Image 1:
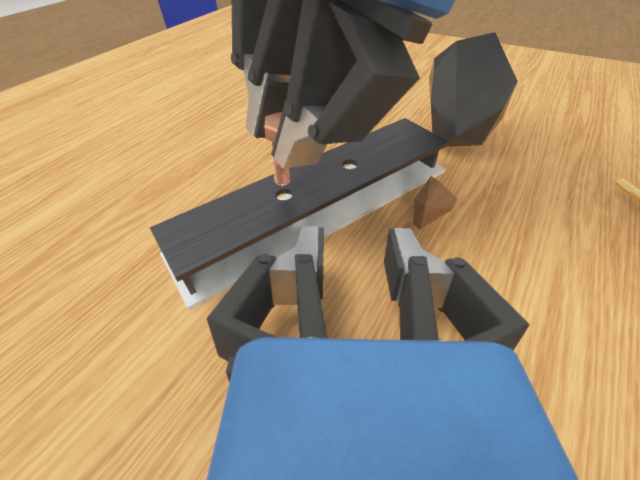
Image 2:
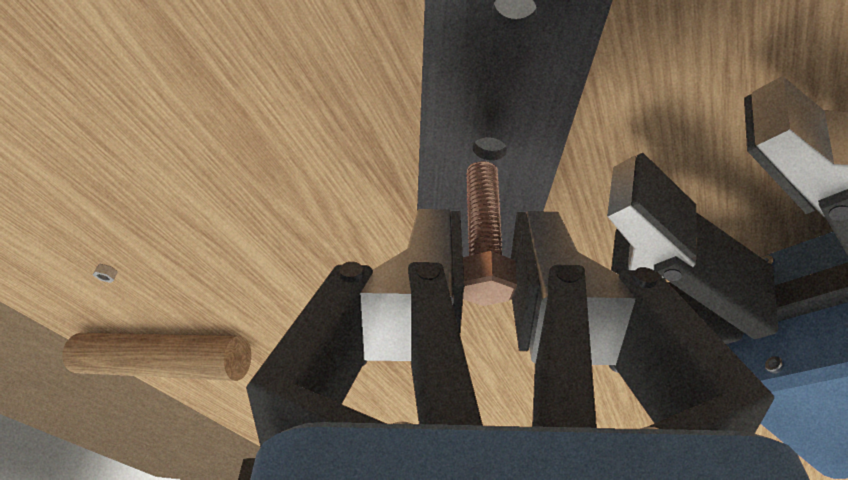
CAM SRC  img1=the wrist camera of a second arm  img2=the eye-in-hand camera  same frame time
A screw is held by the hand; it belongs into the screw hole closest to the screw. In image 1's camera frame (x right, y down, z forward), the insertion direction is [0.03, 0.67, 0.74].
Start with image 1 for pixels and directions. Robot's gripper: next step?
Swing the screw's tail end 4° left and 8° to the far side, pivoting on its tip. Shift the screw 1 mm to the near side. Then push it straight in.
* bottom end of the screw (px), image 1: [282, 180]
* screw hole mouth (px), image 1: [283, 194]
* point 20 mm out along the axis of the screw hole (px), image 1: [279, 162]
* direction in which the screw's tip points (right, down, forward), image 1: [-0.06, 0.58, 0.81]
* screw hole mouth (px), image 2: [489, 149]
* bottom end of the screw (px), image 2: [482, 170]
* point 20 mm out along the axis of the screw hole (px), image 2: [480, 211]
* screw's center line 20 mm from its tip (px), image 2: [484, 236]
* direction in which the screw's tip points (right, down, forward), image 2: [0.02, -0.84, 0.53]
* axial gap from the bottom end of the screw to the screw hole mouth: 8 mm
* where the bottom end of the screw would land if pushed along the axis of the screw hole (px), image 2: [485, 146]
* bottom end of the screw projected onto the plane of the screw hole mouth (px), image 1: [284, 192]
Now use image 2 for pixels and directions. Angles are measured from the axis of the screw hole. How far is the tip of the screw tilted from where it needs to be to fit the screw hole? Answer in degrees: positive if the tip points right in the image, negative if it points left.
-9°
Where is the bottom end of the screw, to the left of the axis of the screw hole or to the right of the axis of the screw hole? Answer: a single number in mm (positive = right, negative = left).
-1
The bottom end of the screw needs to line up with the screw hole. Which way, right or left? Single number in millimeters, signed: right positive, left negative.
1
